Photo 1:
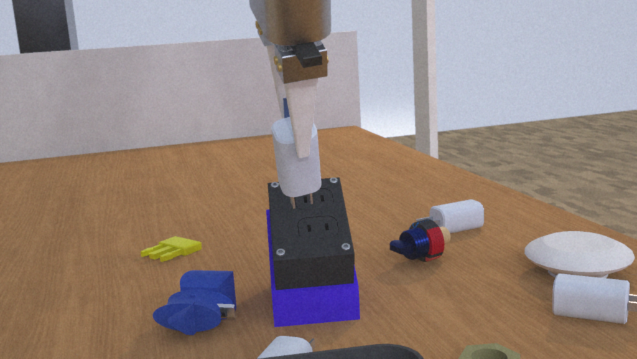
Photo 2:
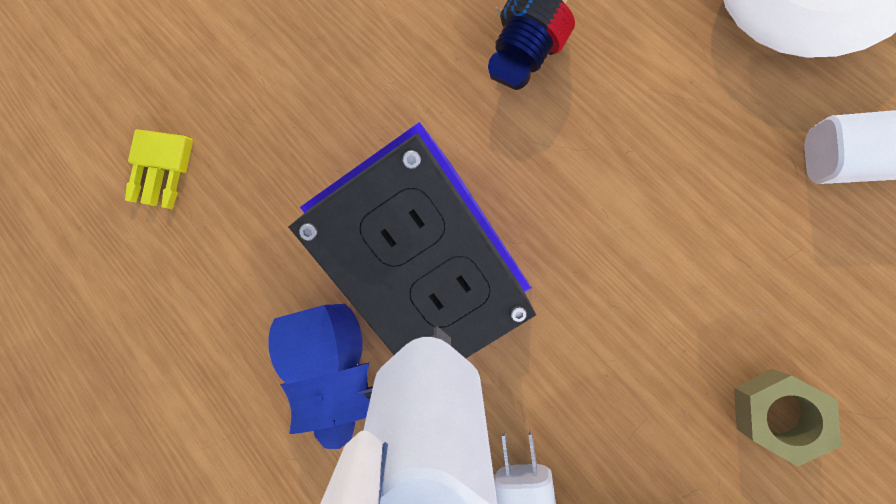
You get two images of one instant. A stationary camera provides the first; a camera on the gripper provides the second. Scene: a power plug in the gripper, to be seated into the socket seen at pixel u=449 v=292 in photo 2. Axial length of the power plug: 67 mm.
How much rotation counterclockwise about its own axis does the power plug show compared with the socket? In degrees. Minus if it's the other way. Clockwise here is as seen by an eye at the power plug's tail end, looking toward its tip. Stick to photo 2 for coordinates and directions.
11
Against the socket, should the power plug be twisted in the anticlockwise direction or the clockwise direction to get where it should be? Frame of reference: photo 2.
clockwise
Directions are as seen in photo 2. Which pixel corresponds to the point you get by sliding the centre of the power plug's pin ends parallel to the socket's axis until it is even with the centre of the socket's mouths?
[428, 311]
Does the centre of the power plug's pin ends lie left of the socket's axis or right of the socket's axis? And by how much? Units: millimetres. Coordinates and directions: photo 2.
Left, 8.5 mm
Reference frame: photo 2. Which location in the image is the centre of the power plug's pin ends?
[428, 344]
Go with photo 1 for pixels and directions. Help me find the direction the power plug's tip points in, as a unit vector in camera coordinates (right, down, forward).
[0.06, 0.74, 0.67]
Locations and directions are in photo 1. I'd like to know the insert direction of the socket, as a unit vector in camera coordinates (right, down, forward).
[0.01, 0.76, 0.65]
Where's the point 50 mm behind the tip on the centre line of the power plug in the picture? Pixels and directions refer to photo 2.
[424, 464]
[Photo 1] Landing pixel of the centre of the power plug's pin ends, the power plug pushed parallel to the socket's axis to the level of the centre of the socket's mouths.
[303, 230]
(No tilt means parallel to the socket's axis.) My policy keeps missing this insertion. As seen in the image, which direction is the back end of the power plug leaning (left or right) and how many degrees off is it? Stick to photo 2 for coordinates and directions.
Left, 2 degrees
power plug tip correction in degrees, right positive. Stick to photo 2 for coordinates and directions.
-2
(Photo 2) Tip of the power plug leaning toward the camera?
Yes
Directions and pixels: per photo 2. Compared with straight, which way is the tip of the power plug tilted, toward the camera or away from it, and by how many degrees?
Toward the camera, 3°
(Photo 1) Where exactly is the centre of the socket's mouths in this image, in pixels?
[318, 227]
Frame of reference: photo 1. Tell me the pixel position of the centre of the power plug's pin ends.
[301, 203]
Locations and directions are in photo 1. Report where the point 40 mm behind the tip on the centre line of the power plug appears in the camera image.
[297, 159]
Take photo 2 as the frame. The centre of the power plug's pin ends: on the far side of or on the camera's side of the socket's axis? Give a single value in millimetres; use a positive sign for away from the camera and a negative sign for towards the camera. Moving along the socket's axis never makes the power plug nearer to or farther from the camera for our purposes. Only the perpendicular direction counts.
7.2
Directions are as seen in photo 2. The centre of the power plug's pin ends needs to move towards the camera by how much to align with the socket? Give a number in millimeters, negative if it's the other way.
7.2
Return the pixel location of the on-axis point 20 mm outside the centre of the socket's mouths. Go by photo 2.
[452, 315]
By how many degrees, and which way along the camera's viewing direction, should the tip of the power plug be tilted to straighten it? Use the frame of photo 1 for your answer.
2° toward the camera
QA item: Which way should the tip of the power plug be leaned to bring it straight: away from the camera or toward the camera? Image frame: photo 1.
The tip should be leaned 2° toward the camera.
